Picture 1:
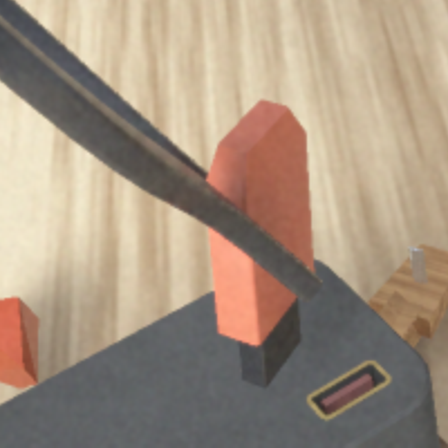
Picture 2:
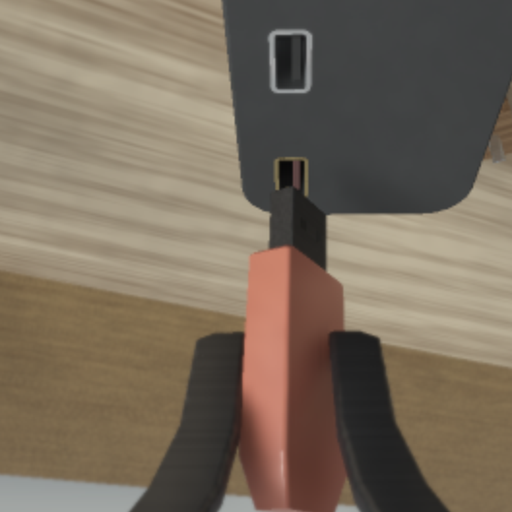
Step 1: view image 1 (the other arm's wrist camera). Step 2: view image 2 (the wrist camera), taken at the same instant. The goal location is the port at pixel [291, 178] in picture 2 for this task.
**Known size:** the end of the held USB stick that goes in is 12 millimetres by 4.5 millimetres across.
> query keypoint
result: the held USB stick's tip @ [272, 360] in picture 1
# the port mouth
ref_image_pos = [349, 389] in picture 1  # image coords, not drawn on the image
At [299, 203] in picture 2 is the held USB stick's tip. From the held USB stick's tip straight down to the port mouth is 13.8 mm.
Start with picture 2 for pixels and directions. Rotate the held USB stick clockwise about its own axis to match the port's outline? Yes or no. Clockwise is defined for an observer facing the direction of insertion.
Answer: yes

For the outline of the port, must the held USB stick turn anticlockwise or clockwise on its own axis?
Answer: clockwise

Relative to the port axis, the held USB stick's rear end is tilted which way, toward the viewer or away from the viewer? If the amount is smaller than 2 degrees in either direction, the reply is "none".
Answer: away

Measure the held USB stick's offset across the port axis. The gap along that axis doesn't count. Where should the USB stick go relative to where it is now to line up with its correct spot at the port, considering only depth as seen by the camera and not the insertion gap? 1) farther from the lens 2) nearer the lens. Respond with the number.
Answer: 1

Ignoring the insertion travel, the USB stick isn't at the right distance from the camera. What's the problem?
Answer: It's too close to the camera.

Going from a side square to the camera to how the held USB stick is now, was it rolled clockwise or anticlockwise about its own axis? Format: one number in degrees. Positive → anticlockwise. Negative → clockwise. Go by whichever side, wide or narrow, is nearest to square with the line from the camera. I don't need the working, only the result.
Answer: 29

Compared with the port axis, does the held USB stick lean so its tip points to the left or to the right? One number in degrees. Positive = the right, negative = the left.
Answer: 2

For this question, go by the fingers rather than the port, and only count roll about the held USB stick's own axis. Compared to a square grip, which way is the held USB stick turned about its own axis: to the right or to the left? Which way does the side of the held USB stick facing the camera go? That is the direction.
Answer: left
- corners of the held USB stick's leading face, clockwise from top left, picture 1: [278, 332], [301, 341], [265, 390], [241, 381]
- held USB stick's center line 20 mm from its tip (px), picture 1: [264, 264]
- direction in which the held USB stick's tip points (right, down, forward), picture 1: [0.05, 0.89, 0.45]
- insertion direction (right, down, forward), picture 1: [0.13, 0.87, 0.47]
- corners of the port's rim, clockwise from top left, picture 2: [278, 159], [304, 159], [304, 196], [279, 196]
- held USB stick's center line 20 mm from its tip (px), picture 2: [298, 317]
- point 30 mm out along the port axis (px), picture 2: [293, 322]
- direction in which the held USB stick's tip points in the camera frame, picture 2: [0.02, -0.82, 0.57]
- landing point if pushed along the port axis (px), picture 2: [298, 140]
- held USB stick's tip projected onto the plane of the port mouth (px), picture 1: [284, 421]
